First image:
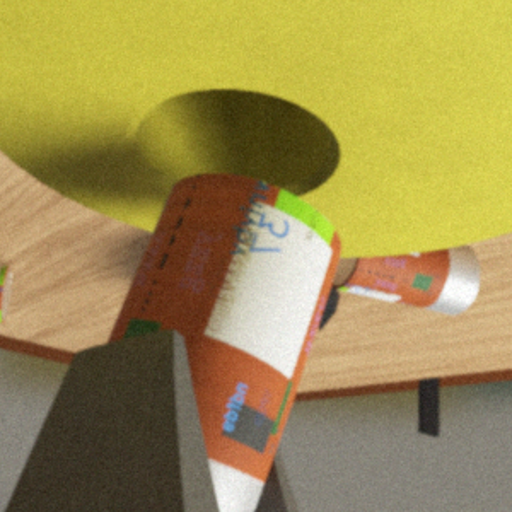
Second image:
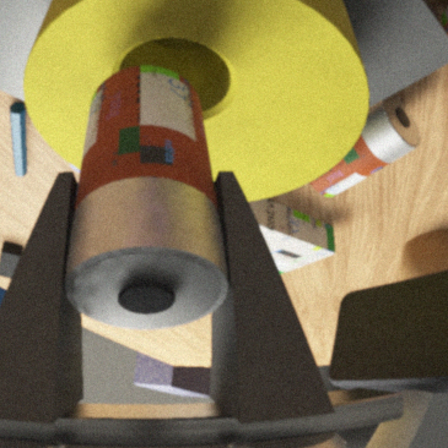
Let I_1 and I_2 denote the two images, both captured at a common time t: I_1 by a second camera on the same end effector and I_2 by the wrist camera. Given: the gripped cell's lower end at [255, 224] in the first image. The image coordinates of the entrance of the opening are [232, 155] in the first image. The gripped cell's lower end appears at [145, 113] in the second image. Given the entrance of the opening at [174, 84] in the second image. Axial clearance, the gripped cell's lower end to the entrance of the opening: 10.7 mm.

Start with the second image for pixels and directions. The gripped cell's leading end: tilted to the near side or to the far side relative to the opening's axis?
far side
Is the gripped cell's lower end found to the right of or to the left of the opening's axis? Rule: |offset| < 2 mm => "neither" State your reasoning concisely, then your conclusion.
Leading end at [145, 113], opening at [174, 84]
Gap along the axis ≈ 10.7 mm
Pushed straight in, it lands at [149, 86]
Its miss has a component of 24.6 px left
Scale that way ≈ 3.25 px/mm
Offset = 24.6 / 3.25 = 7.6 mm
Final answer: left
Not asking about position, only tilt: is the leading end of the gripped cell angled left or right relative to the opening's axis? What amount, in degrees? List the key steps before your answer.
Leading end at [145, 113]
50 mm back along its center line: [146, 251]
If it were straight, that would be at [122, 275]
The difference has a component of 21.2 px right
At about 4.4 px/mm, that's 21.2 / 4.4 = 4.8 mm
Its tail end leans asin(4.8 / 50) = 6° that way, so its leading end points left
Final answer: left, 6 deg
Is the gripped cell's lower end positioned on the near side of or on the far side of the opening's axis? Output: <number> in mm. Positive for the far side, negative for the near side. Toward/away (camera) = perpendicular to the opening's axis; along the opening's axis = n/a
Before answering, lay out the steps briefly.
The second image: leading end at [145, 113], opening at [174, 84]
The first image: leading end at [255, 224], opening at [232, 155]
Let g be the gap along the axis, d the offset away from the second image's camera, and s the offset to the right in the second image
s ≈ -7.6 mm
In the second image it looks 9.1 mm out along the axis: 0.73 g + 0.69 d + 0.03 s = 9.1
In the first image it looks 12.4 mm out along the axis: 0.84 g - 0.2 d - 0.5 s = 12.4
Solving: g = 10.7 mm, d = 2.1 mm
Final answer: 2.1
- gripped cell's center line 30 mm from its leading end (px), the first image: [198, 375]
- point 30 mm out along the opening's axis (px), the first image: [222, 311]
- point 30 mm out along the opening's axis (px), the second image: [166, 166]
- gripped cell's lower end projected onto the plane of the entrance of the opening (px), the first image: [257, 174]
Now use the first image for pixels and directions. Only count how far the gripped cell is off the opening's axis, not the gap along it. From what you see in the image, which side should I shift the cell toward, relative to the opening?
The left
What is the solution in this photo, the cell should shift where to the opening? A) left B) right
A
